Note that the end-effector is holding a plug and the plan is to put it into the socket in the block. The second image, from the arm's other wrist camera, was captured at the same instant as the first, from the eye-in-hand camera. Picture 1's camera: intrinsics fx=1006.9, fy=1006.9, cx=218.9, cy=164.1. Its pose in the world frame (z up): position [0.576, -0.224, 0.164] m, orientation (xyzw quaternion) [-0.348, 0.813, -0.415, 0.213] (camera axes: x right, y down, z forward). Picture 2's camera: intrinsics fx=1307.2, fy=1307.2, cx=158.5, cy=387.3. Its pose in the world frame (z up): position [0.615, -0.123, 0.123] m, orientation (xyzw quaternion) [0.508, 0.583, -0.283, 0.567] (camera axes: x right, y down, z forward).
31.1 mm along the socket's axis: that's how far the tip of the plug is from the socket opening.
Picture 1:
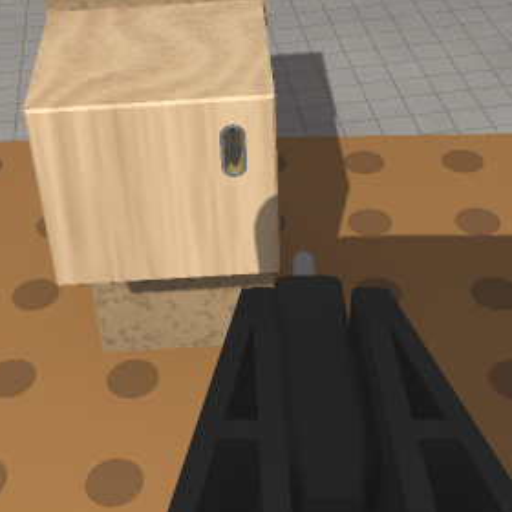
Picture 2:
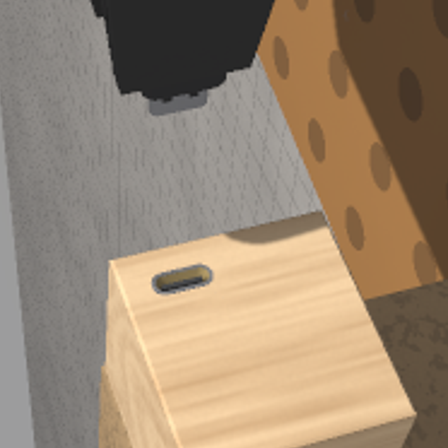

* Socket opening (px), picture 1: (233, 151)
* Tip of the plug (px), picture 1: (302, 276)
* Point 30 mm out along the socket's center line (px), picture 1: (241, 276)
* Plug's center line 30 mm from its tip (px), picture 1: (322, 446)
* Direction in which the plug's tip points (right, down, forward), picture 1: [0.00, -0.51, 0.86]
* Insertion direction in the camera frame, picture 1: [-0.02, -0.56, 0.83]
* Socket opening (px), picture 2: (182, 279)
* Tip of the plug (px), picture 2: (177, 105)
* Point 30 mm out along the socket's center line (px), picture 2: (198, 154)
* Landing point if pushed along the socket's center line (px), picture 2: (164, 239)
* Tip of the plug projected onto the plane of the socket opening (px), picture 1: (283, 146)
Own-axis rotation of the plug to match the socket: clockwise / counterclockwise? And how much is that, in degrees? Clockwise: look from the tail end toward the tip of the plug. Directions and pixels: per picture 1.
Counterclockwise, 3°
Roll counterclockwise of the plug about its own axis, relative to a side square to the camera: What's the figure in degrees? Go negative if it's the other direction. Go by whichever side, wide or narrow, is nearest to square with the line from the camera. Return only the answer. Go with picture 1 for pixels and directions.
-8
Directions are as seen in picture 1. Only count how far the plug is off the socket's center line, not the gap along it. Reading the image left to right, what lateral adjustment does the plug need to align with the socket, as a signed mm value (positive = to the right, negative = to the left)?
-8 mm
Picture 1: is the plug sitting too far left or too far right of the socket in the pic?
too far right
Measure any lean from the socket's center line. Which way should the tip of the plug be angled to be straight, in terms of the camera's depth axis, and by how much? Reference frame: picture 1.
Toward the camera, 4°
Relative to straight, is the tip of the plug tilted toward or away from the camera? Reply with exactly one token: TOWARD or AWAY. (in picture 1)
AWAY
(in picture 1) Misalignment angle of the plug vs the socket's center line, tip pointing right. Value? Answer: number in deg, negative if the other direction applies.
+1
